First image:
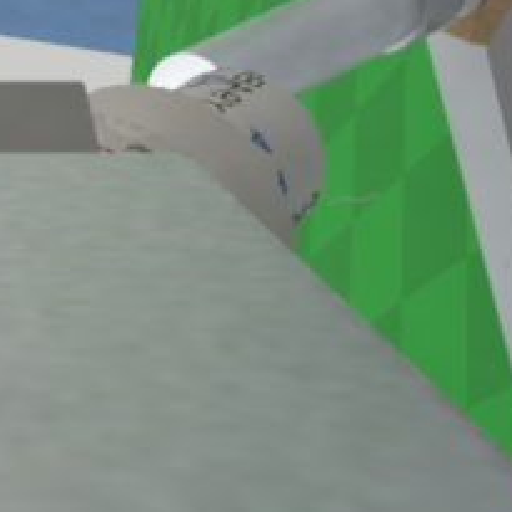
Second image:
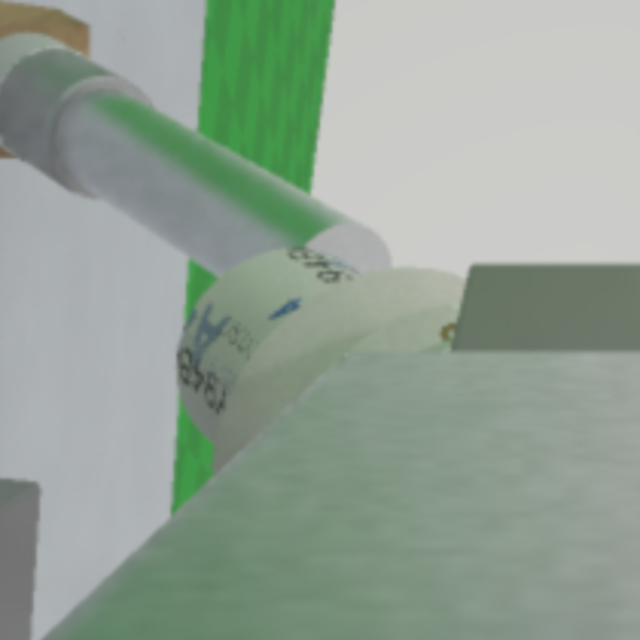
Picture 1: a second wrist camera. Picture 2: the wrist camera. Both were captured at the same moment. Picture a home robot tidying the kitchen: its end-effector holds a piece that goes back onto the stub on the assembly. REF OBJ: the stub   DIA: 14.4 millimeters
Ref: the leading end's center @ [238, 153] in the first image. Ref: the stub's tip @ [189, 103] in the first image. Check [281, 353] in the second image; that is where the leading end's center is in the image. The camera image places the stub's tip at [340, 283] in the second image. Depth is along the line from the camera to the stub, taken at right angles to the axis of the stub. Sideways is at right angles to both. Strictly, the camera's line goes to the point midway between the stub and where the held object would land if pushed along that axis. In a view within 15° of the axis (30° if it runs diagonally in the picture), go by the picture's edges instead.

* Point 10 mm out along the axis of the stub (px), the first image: [149, 123]
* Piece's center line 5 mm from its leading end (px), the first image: [221, 168]
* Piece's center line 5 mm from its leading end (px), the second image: [302, 370]
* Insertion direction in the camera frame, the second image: [-0.66, -0.42, 0.62]
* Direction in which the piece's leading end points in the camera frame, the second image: [-0.58, -0.43, 0.69]
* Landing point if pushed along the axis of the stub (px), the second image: [232, 319]
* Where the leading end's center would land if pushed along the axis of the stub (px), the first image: [278, 130]
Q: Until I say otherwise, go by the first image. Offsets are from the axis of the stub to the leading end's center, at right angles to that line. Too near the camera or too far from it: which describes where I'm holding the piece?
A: Too near the camera.
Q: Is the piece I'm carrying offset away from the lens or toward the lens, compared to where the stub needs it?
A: It's offset toward the lens.
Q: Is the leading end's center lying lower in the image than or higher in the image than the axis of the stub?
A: Lower
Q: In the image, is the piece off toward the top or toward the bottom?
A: Bottom
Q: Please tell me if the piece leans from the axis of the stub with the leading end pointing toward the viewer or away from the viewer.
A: Away
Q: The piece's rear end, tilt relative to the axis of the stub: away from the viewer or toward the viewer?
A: Toward
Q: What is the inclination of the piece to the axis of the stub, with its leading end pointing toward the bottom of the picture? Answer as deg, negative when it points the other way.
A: -5
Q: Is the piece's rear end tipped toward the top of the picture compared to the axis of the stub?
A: No
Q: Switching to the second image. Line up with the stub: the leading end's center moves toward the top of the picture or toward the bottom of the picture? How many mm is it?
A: Up, 10.0 mm
